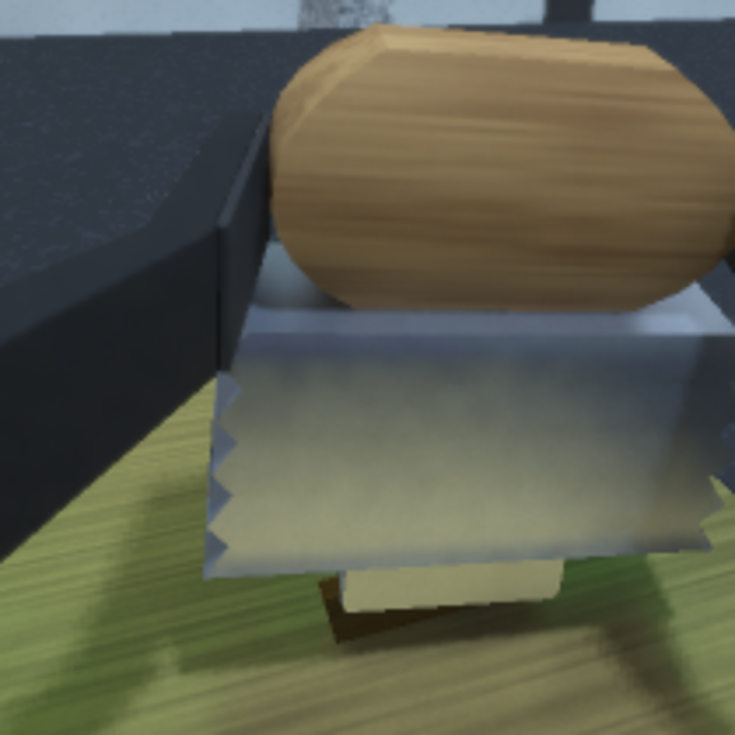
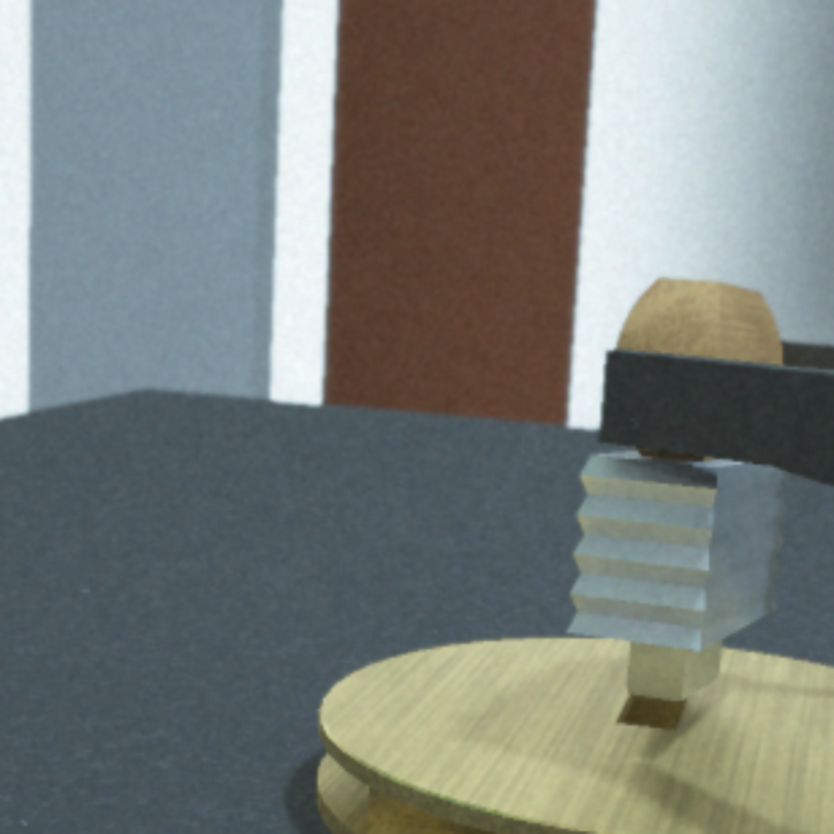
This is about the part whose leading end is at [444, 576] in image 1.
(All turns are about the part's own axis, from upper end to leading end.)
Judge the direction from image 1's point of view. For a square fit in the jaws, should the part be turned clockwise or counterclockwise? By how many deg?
8.8 degrees clockwise
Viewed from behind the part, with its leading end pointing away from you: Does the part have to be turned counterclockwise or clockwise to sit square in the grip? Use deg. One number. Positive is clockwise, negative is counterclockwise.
+8.8
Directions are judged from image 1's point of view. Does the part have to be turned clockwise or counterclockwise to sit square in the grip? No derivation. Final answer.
Clockwise
